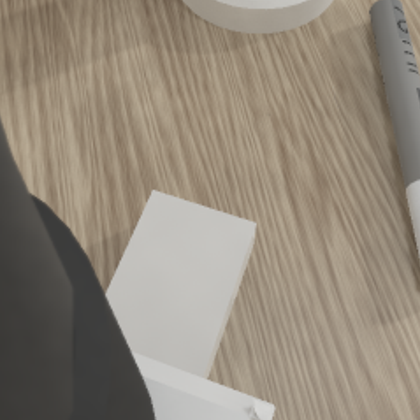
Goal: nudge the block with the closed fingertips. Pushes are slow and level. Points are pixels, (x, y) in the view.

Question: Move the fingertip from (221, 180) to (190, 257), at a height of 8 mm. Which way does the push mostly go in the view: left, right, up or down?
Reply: down

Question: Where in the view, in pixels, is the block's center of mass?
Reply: (174, 294)

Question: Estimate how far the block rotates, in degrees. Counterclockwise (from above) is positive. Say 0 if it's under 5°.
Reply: 0
